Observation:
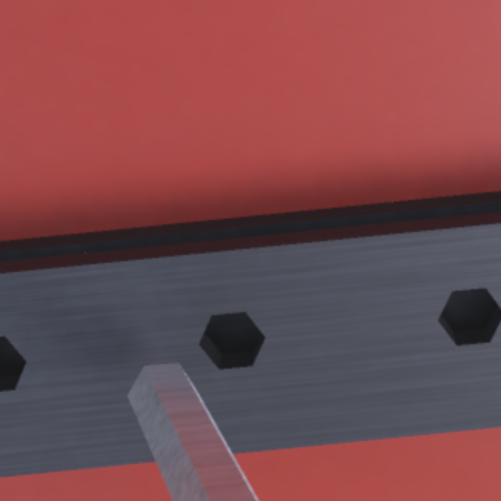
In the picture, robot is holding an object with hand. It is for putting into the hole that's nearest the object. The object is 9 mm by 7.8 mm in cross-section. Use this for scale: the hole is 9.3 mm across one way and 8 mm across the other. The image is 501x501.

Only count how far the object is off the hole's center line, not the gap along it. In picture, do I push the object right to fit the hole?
Yes

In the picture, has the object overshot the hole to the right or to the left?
It has overshot to the left.

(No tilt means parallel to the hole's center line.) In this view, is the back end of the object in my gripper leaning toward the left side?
No

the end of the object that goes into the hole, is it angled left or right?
left

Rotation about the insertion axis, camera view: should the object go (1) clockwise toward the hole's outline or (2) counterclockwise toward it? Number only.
2

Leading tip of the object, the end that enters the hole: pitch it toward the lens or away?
Toward the lens

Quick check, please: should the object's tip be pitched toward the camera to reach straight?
Yes

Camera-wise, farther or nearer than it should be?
Farther

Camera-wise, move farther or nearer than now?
Nearer

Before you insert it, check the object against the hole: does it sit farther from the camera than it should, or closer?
Farther
